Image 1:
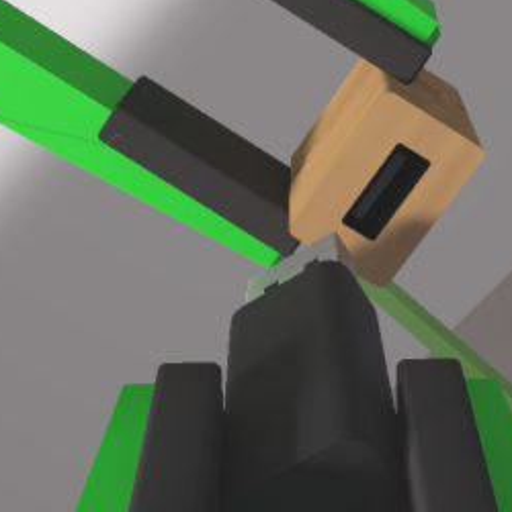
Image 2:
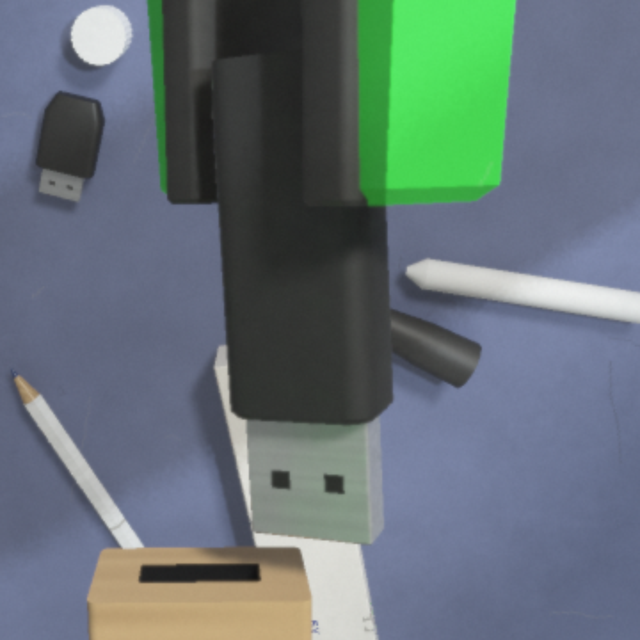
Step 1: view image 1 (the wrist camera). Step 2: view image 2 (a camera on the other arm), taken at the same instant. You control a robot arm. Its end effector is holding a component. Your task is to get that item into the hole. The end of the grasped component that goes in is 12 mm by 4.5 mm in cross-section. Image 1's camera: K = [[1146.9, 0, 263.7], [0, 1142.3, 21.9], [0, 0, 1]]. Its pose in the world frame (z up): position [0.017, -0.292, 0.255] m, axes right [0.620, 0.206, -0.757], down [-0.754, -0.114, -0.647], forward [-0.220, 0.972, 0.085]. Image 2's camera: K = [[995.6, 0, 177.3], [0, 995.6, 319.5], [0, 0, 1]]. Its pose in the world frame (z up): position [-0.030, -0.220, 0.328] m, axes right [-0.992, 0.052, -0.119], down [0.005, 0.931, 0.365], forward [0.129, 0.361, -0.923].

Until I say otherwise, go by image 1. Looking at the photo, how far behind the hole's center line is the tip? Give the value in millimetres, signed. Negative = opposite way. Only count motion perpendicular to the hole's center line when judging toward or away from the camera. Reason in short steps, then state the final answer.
Image 1: tip at (300, 270), hole at (385, 192)
Image 2: tip at (317, 531), hole at (199, 572)
Let g be the gap along the axis, d the offset away from image 1's camera, and s the offset to the right in image 1
s ≈ -10.7 mm
In image 1 it looks 7.1 mm out along the axis: 0.4 g + 0.91 d + 0.09 s = 7.1
In image 2 it looks 3.7 mm out along the axis: 0.92 g + 0.23 d + 0.3 s = 3.7
Solving: g = 5.9 mm, d = 6.2 mm
Final answer: +6.2
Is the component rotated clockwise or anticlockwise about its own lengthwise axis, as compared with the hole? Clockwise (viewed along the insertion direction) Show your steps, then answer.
Across its tip, its midline runs from (257, 295) to (344, 244)
Matched to the hole, that would run from (272, 309) to (329, 229)
So it's rolled about 25° clockwise
Final answer: clockwise
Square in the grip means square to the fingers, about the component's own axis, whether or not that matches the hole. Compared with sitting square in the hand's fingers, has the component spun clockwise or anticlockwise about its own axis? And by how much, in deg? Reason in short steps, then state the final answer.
Across its tip, its midline runs from (257, 295) to (344, 244)
Square in the fingers, that would run from (249, 271) to (352, 268)
So it's rolled about 31° anticlockwise
Final answer: 31° anticlockwise
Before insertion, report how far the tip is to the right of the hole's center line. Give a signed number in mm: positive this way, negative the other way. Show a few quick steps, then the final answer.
Tip at (300, 270), hole at (385, 192)
Gap along the axis ≈ 6.0 mm
Pushed straight in, it lands at (300, 247)
Its miss has a component of 89.5 px to the left
Scale that way ≈ 8.35 px/mm
Offset = 89.5 / 8.35 = 10.7 mm
Final answer: -10.7
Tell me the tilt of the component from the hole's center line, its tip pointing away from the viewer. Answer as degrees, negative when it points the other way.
+2
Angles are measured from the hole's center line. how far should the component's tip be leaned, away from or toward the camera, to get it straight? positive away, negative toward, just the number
-2°
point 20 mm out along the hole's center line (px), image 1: (400, 270)
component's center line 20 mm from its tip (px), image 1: (305, 357)
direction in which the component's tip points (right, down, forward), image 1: [0.01, -0.22, 0.98]
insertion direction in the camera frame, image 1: [0.03, -0.26, 0.97]
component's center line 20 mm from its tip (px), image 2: (307, 327)
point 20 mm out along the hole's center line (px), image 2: (195, 381)
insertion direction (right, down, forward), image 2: [0.02, 0.99, 0.14]
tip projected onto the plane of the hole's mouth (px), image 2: (317, 590)
